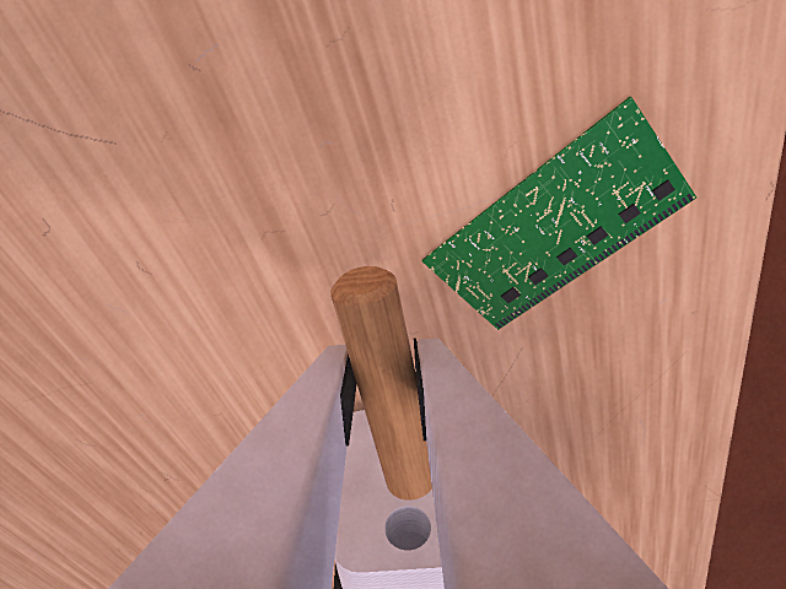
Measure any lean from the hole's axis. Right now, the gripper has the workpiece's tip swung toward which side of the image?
Right
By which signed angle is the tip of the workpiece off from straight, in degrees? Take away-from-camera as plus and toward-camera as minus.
-4°
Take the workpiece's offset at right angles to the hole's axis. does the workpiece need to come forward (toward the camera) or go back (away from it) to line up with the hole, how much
back, 3.0 mm
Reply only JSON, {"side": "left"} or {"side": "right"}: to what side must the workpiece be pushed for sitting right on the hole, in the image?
{"side": "left"}
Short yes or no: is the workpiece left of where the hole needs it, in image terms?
No
